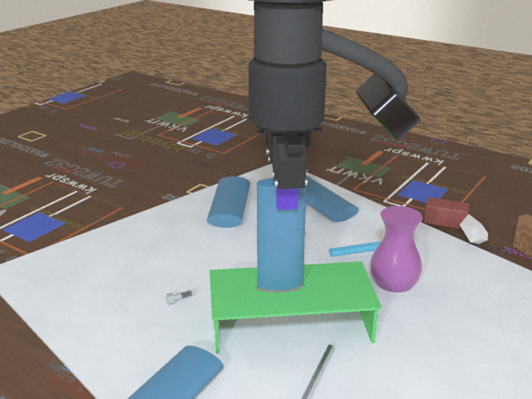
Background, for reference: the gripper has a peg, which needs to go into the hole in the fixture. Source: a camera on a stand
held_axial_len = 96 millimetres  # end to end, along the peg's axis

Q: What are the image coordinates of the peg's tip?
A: [280, 284]
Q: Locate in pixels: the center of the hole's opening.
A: [280, 285]
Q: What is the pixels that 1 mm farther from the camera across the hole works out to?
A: 0.7
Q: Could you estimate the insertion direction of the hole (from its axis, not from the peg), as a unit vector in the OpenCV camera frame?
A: [0.00, 0.89, 0.45]
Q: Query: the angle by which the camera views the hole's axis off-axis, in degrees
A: 55.4
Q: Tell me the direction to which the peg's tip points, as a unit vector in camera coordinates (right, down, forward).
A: [0.00, 0.89, 0.46]
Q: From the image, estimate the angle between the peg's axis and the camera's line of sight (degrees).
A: 55.1
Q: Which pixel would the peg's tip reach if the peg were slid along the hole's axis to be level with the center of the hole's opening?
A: [280, 285]
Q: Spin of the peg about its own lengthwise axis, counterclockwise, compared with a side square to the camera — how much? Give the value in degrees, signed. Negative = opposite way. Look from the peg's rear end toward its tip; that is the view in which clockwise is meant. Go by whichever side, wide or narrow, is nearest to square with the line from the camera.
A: 7.5
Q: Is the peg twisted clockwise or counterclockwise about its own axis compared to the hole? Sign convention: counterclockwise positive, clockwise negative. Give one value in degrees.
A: 0.0
